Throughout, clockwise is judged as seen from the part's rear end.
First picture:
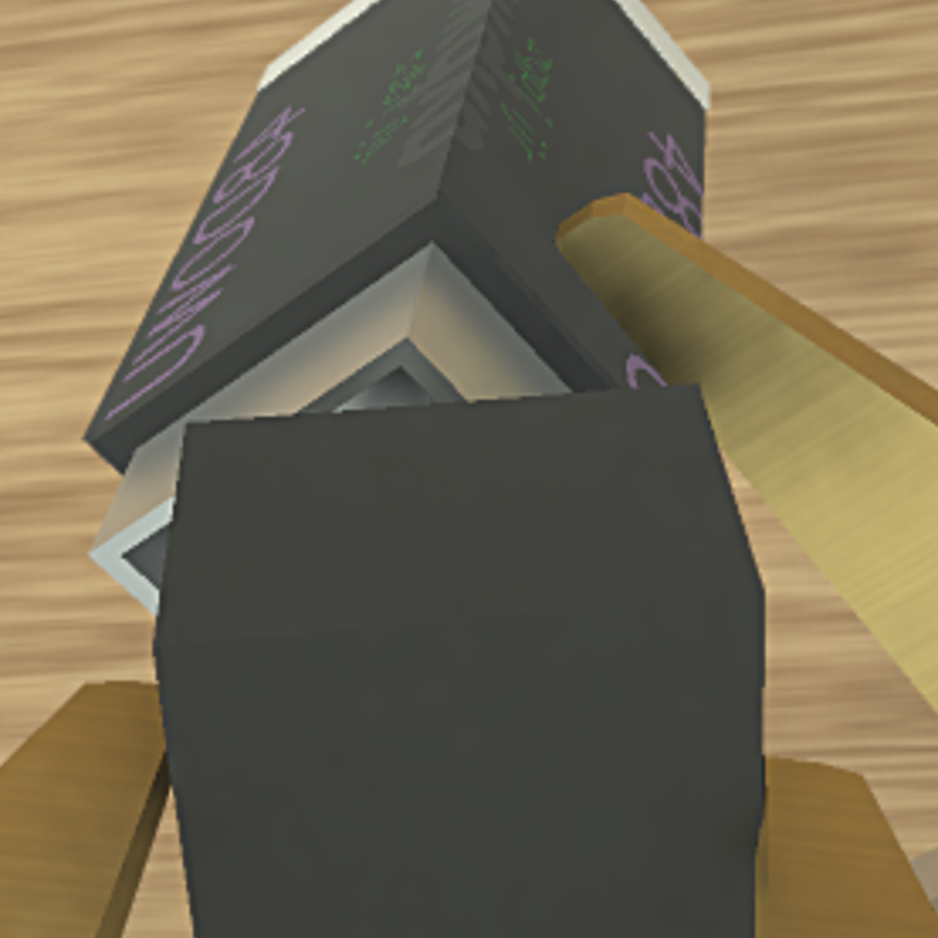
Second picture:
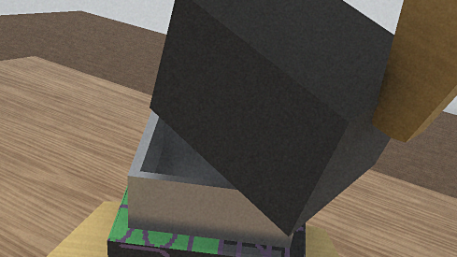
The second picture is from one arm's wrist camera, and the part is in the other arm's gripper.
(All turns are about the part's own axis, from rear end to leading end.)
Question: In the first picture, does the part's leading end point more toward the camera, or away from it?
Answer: Away
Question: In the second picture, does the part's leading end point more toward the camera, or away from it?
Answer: Away
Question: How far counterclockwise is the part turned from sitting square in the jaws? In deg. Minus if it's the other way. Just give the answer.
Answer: 8.1
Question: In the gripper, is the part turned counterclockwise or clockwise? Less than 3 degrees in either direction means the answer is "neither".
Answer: Counterclockwise
